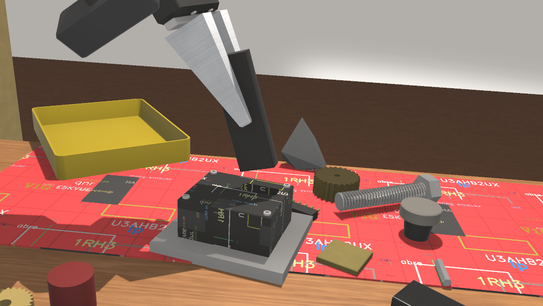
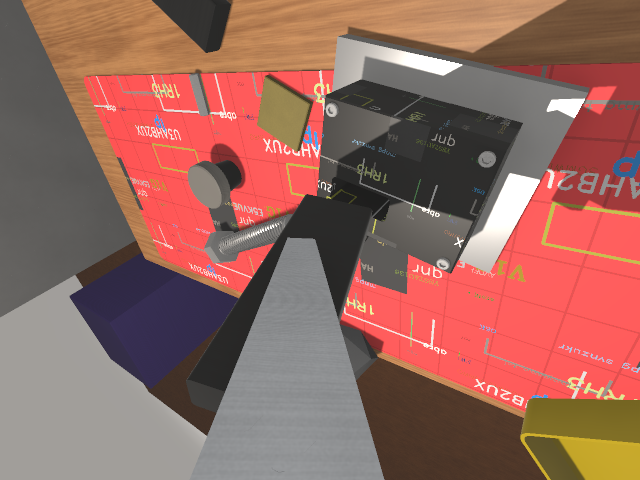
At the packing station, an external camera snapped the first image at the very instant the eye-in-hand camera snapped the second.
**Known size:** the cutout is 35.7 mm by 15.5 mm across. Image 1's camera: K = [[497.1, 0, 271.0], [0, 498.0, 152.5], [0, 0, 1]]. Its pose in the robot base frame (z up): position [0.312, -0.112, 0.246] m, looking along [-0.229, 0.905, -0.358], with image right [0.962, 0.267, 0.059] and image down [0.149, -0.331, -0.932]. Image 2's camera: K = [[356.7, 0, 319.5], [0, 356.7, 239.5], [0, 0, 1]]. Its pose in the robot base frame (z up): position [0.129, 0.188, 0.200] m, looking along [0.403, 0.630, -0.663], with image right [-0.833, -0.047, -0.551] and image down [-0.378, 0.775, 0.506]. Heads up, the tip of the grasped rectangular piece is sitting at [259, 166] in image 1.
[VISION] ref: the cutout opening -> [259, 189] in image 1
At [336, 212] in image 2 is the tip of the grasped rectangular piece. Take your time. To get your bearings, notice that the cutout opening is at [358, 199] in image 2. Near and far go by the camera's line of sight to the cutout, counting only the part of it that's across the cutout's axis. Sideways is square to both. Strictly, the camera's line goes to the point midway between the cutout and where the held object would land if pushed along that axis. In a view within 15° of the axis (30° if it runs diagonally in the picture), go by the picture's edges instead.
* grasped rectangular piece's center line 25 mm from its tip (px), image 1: [252, 141]
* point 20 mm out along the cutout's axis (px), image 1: [260, 169]
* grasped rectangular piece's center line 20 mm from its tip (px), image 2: [326, 235]
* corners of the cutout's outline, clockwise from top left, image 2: [332, 175], [390, 199], [384, 223], [329, 199]
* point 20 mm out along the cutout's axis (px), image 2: [339, 215]
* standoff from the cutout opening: 24.2 mm
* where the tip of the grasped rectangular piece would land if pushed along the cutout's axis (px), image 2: [359, 192]
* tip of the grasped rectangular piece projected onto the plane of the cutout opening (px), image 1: [257, 191]
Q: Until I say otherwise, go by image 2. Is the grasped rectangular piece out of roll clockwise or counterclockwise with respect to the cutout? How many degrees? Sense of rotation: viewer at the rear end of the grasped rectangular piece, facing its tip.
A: counterclockwise, 1 degree
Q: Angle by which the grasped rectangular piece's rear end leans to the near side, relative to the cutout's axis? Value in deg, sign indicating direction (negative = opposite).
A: 11
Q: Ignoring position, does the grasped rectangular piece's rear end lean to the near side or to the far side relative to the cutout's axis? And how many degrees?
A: near side, 11 degrees
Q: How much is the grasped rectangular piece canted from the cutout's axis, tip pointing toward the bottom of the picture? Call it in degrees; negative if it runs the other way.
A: -13
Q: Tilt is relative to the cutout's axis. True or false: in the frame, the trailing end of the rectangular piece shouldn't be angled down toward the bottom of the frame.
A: True
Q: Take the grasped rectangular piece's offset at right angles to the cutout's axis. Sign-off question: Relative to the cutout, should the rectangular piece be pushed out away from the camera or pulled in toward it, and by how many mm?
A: Out away from the camera, 3.8 mm
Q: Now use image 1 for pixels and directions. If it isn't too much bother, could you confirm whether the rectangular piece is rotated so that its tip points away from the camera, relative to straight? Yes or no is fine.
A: No
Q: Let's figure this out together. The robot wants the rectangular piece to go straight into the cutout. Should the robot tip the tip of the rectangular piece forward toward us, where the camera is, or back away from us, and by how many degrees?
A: Back away from us, 3 degrees.
